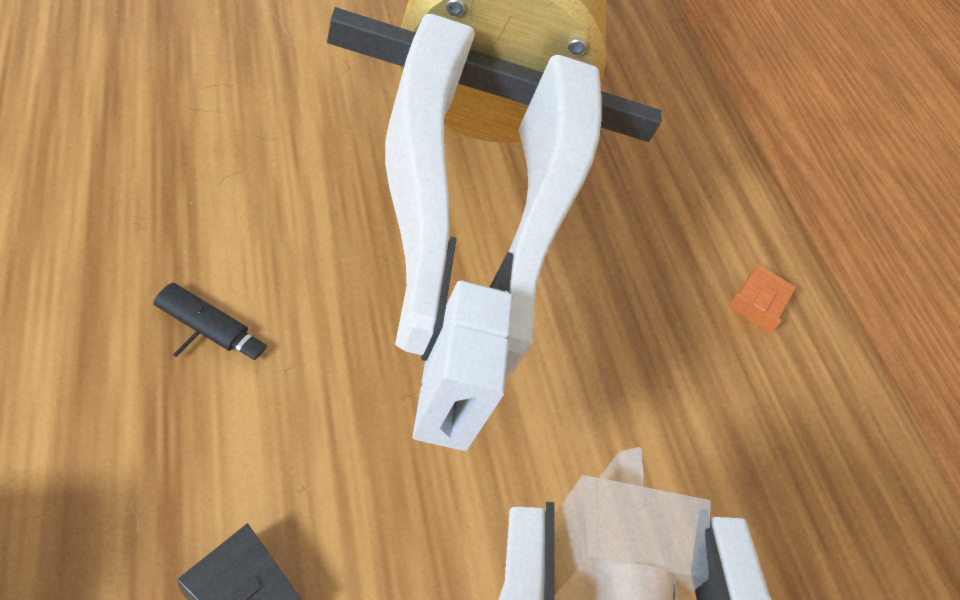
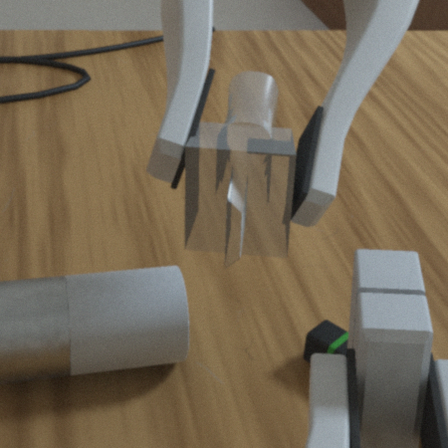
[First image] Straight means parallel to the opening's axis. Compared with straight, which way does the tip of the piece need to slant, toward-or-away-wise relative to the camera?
Toward the camera
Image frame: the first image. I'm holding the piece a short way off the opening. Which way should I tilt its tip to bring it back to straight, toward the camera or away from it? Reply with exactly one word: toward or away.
toward
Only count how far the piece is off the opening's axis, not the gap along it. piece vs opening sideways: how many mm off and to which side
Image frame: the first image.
30.7 mm, right
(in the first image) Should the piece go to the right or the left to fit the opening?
It should go to the left.
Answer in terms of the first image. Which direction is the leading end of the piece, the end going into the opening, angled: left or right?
left
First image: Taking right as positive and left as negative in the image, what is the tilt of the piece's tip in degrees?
-2°
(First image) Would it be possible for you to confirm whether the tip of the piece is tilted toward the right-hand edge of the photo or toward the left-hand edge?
It is tilted toward the left-hand edge.
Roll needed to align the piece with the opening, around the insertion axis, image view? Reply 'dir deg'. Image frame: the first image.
cw 3
